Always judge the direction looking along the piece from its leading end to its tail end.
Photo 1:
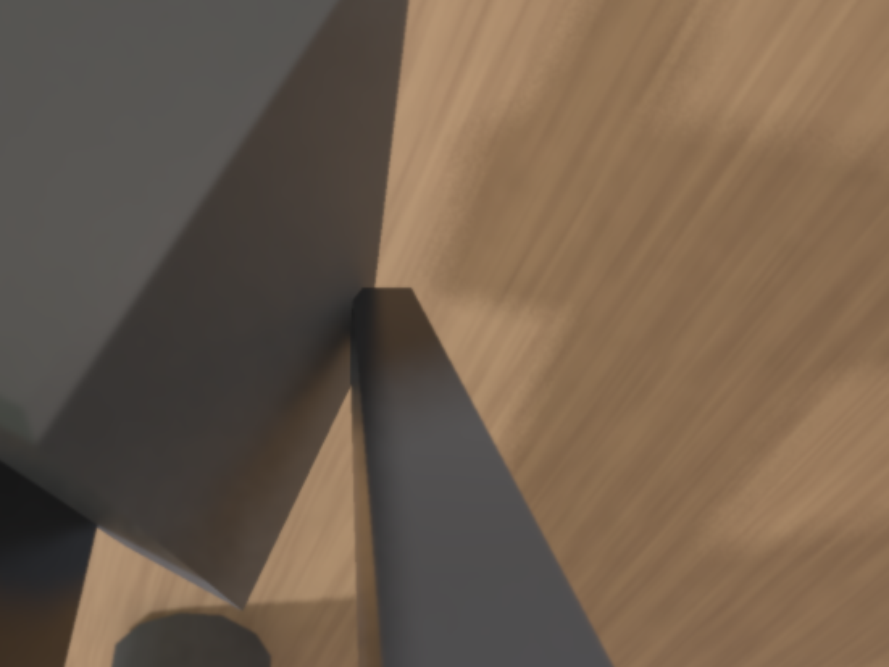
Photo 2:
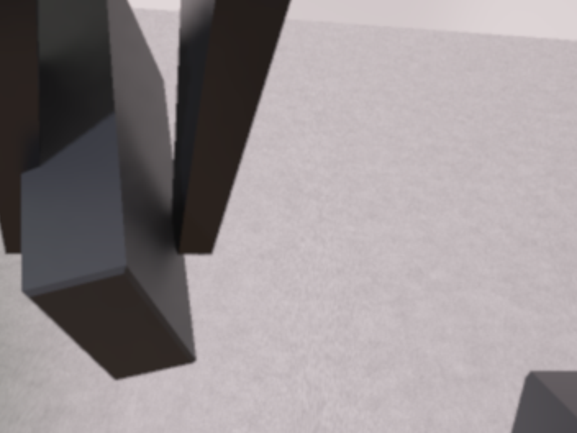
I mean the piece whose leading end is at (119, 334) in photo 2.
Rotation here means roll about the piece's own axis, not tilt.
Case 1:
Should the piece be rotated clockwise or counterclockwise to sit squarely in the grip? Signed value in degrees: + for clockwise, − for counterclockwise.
25.6
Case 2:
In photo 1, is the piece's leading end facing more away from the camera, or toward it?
away
